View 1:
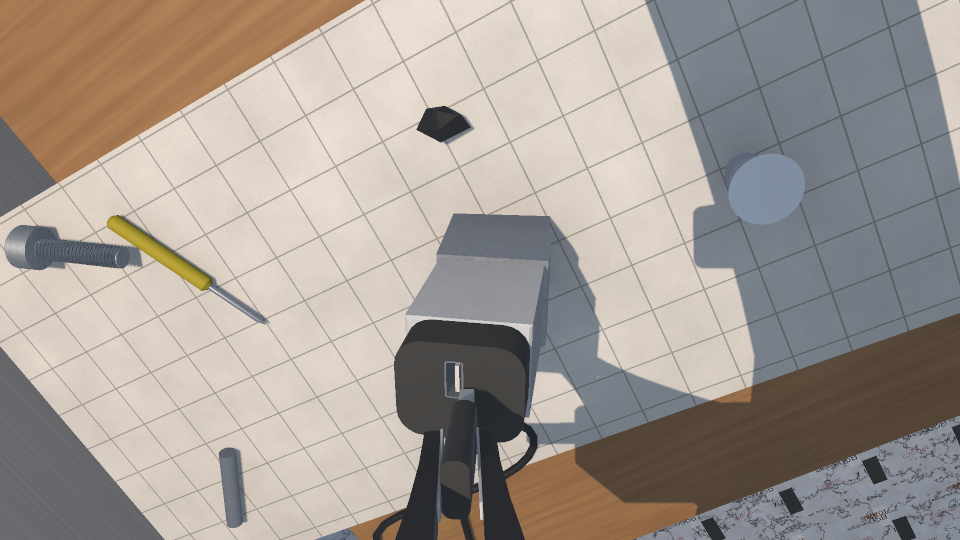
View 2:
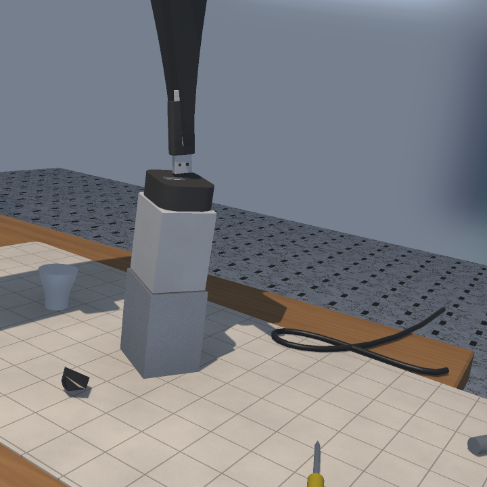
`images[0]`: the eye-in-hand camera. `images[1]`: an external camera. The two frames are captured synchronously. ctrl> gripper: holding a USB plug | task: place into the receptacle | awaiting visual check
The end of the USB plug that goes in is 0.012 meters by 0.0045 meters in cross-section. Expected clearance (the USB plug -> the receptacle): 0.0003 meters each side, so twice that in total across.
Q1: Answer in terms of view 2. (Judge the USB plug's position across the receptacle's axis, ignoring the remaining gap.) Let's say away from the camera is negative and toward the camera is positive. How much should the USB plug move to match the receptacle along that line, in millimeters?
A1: +7.6 mm
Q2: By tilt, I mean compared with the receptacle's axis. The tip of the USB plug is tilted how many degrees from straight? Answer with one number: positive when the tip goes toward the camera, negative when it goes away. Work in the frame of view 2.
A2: +3°
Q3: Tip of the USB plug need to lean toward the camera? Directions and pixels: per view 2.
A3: No
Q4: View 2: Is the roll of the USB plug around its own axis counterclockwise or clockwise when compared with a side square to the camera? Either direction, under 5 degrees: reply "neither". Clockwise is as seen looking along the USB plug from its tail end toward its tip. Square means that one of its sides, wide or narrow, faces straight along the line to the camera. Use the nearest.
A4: counterclockwise
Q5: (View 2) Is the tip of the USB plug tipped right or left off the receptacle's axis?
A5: right
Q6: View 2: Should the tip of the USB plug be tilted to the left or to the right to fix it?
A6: The tip should be tilted to the left.
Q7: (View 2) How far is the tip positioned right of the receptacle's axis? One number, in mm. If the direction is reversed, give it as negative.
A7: +4.7
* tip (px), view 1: [467, 405]
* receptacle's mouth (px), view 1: [453, 380]
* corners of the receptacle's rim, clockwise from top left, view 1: [445, 362], [461, 363], [461, 397], [446, 396]
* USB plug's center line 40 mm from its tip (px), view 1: [456, 479]
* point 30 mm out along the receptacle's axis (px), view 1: [432, 437]
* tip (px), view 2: [182, 172]
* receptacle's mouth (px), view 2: [174, 178]
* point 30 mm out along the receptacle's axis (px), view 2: [180, 131]
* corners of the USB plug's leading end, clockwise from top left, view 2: [172, 173], [189, 171], [192, 172], [175, 174]
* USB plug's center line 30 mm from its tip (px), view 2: [181, 125]
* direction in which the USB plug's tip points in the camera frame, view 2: [0.00, 0.96, 0.27]
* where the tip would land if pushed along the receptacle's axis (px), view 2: [181, 176]
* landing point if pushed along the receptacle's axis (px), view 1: [469, 401]
